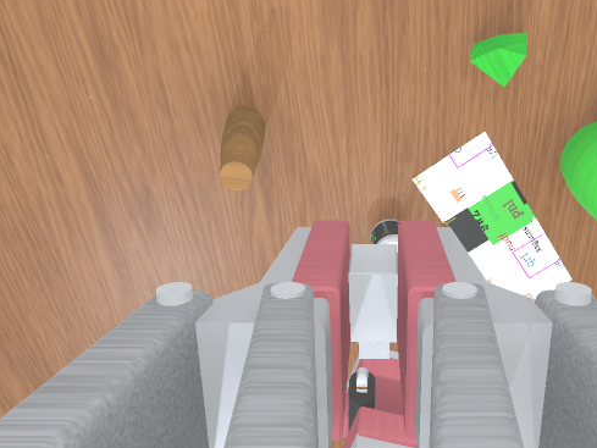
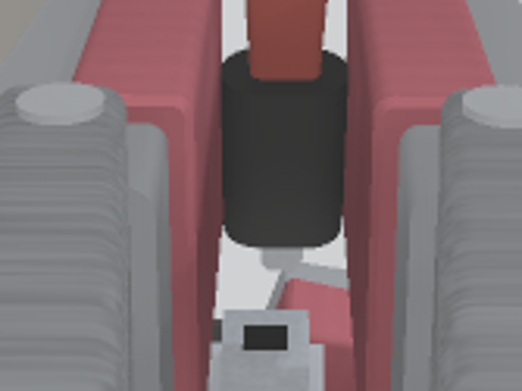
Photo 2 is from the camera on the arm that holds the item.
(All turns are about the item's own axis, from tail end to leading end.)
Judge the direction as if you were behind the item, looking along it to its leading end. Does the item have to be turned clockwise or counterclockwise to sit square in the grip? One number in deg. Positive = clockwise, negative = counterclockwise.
0.0
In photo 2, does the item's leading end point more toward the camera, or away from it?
Away
